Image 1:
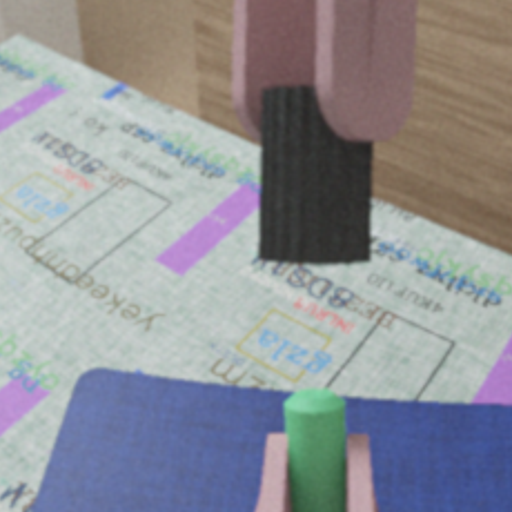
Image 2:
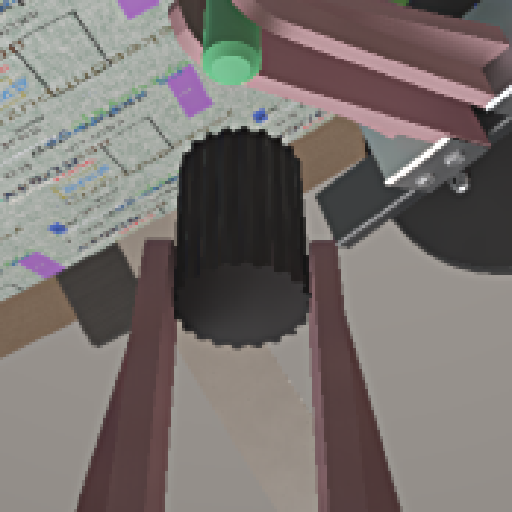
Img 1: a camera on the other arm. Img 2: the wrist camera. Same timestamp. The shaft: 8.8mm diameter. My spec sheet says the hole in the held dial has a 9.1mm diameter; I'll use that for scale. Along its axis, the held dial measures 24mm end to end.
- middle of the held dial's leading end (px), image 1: [314, 259]
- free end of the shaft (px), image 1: [314, 393]
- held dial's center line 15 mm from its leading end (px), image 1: [316, 153]
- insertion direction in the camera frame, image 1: [0.03, 0.99, -0.10]
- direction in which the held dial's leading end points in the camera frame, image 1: [-0.02, 0.99, -0.13]
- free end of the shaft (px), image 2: [231, 69]
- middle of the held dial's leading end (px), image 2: [240, 171]
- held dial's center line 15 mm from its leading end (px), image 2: [241, 252]
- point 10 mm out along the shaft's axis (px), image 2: [229, 115]
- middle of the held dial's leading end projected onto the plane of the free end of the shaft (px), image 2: [242, 72]
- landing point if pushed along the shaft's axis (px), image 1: [319, 396]

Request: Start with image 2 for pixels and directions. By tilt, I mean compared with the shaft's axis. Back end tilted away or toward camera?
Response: toward

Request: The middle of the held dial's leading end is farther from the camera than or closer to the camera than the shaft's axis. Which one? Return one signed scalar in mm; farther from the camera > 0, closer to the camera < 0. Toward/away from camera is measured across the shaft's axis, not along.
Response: 0.4
